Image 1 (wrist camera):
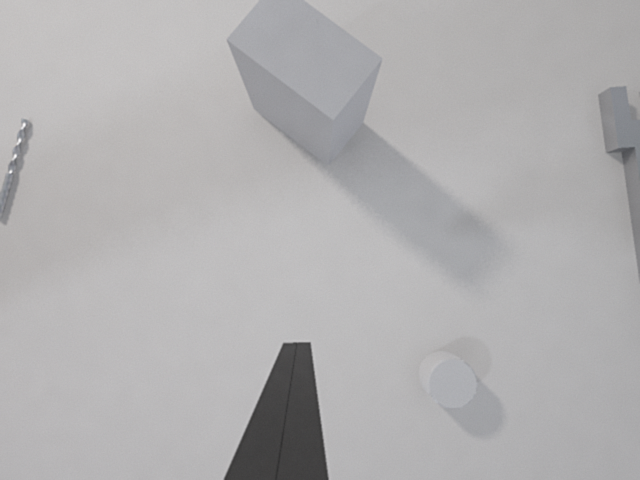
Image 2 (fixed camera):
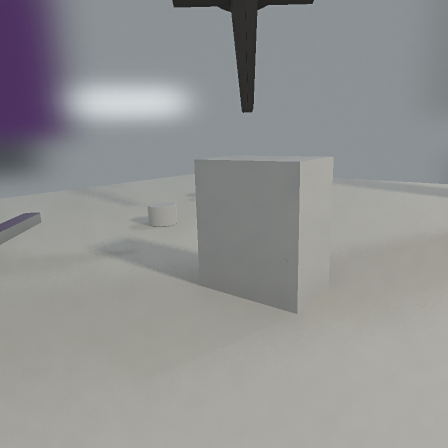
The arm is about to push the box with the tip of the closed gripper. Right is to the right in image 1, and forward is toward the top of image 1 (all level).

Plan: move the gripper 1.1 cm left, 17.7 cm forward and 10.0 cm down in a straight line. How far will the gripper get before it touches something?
About 13.1 cm
